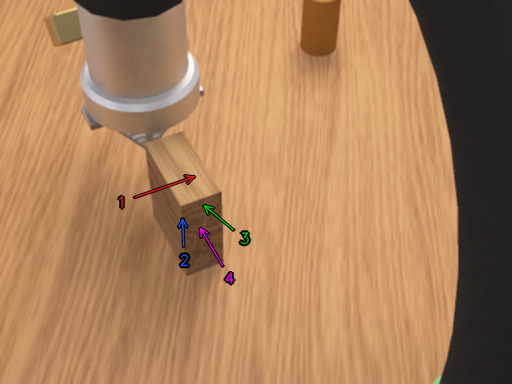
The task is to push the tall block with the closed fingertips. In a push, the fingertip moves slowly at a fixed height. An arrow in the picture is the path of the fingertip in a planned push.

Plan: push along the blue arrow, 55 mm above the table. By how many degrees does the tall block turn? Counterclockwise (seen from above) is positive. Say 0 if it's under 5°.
0
